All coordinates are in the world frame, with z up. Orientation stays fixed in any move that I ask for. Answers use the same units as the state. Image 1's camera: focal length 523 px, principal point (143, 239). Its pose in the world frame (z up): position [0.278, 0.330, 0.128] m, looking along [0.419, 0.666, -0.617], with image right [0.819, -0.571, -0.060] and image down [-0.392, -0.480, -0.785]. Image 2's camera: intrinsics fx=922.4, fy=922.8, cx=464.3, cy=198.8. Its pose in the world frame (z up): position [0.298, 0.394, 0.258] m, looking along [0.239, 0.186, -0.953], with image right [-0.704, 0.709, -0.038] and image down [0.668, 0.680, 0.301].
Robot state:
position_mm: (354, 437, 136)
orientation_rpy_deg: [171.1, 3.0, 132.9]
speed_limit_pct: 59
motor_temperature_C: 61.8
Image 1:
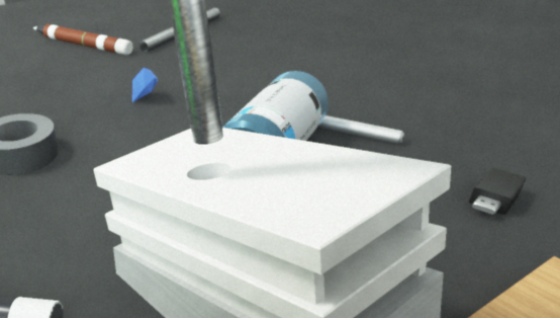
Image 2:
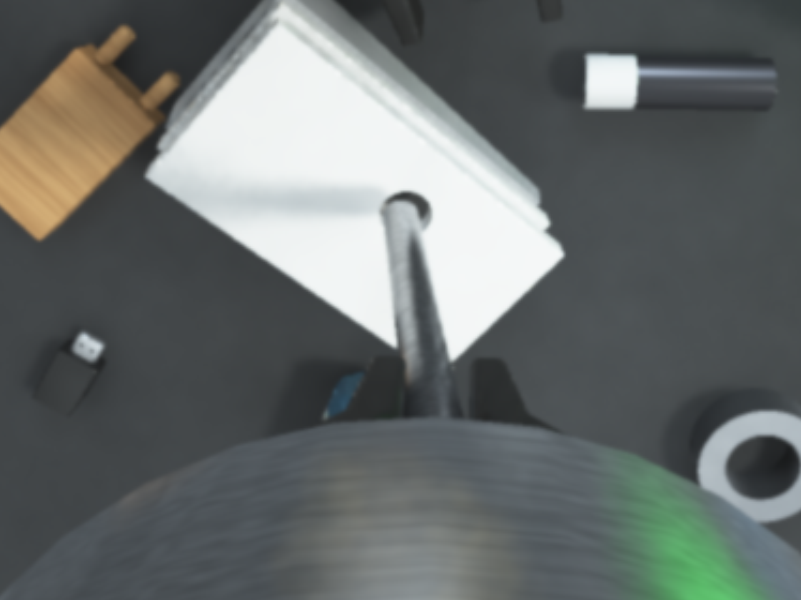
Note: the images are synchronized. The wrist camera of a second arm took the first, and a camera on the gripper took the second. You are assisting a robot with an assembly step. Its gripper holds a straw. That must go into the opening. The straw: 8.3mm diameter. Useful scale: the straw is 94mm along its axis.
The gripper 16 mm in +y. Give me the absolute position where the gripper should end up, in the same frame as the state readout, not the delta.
(354, 453, 136)
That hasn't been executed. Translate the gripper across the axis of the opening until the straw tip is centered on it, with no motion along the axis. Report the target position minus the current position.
(2, 5, -1)
